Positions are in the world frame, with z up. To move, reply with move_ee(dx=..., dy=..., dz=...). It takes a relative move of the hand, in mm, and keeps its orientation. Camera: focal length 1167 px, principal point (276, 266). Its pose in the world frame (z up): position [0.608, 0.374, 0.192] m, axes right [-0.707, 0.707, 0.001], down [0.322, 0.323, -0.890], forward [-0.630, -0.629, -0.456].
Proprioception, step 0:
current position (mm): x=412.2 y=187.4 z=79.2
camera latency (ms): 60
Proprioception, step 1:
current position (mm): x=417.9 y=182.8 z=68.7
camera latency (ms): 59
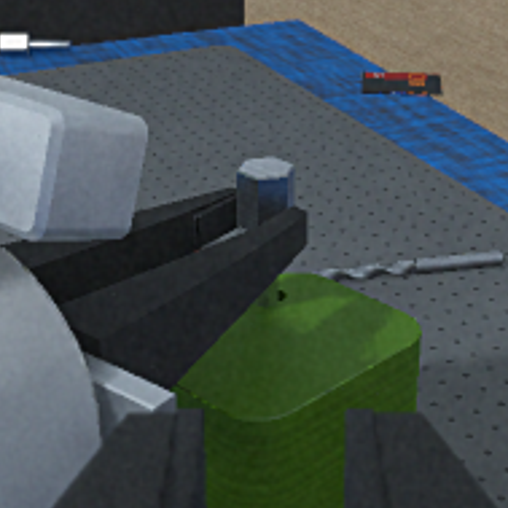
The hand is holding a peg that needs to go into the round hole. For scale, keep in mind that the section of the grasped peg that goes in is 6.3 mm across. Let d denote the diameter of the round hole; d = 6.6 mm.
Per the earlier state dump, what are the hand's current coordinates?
x=417.9 y=182.8 z=68.7
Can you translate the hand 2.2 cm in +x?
move_ee(dx=22.0, dy=0.0, dz=0.0)
